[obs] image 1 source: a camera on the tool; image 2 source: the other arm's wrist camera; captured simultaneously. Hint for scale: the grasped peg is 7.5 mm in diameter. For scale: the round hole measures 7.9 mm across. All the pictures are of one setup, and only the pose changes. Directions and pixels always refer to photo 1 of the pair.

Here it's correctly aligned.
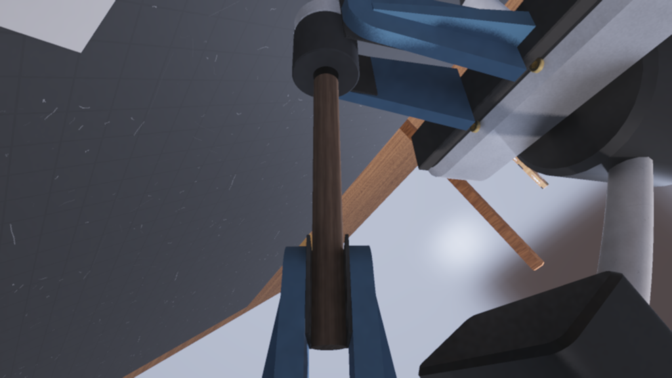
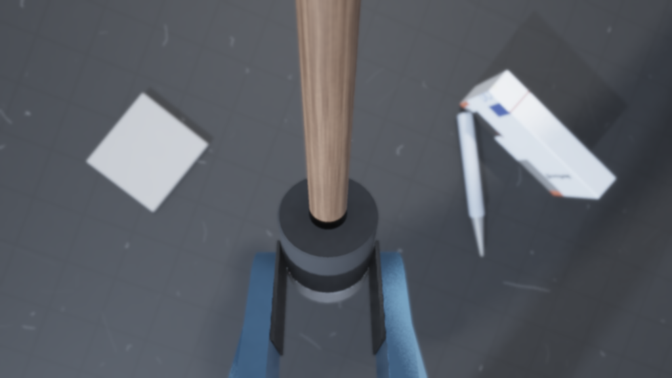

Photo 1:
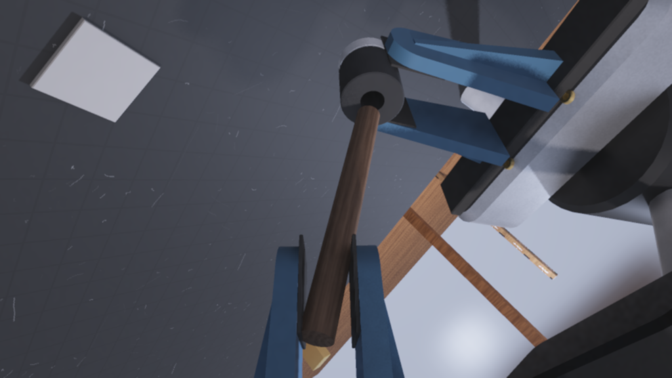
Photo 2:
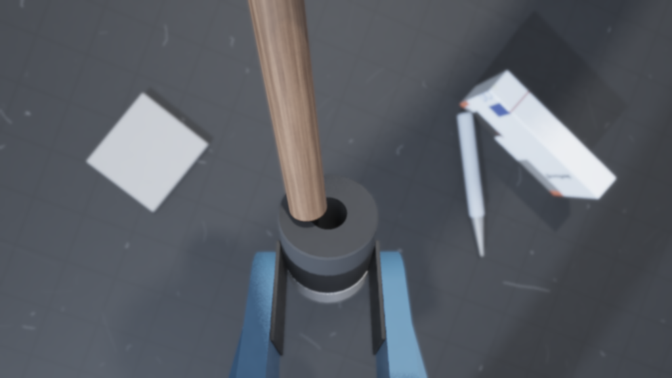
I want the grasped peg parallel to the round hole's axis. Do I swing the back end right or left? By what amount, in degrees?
right, 12 degrees
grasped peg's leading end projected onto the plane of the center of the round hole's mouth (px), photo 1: x=367, y=111
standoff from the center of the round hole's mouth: 2.2 mm

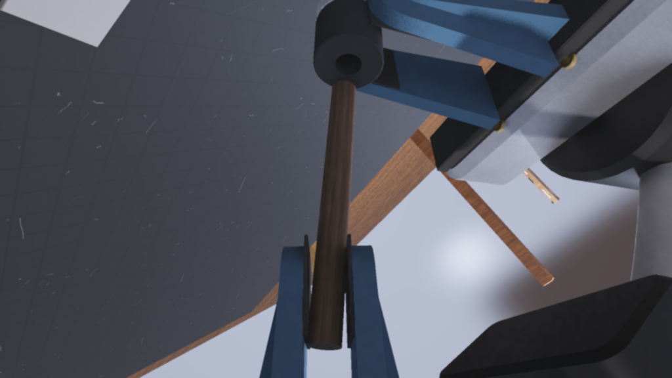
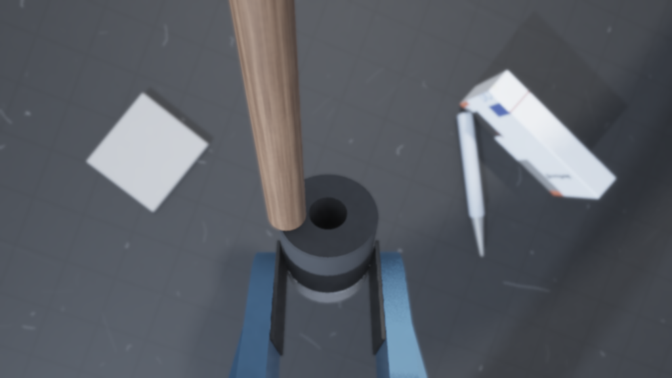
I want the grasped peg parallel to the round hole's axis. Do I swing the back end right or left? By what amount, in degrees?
right, 3 degrees
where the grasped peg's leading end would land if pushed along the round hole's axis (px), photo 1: x=344, y=85
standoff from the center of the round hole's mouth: 1.9 mm

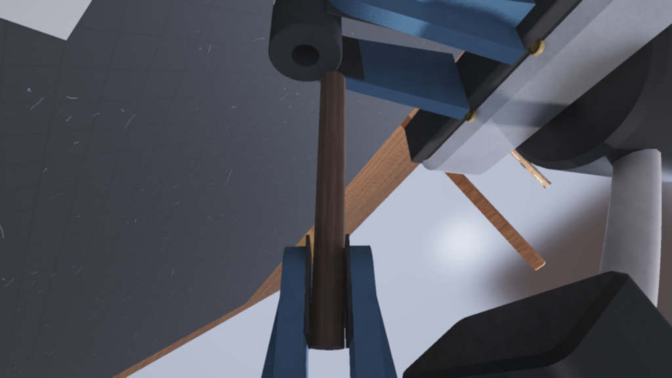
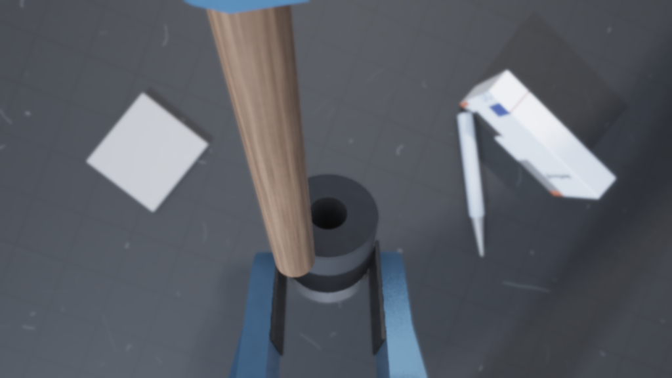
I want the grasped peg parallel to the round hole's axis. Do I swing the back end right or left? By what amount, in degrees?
right, 1 degree
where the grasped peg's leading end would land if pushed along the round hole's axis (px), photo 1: x=333, y=79
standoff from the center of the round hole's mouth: 0.2 mm

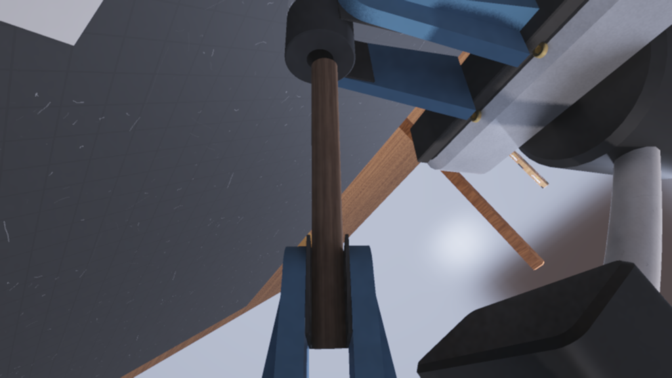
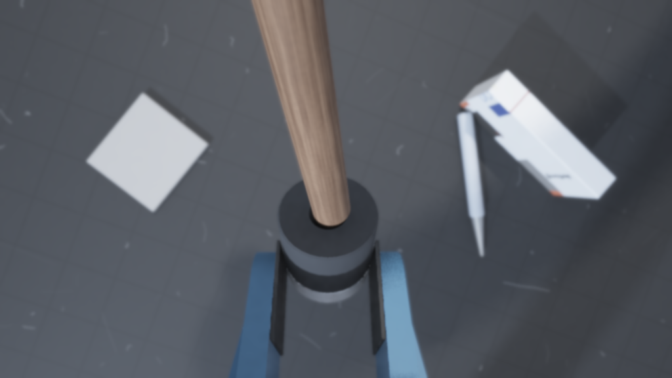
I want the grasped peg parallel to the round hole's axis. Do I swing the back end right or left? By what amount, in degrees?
0 degrees
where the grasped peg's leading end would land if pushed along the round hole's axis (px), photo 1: x=324, y=59
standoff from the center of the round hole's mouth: 3.3 mm
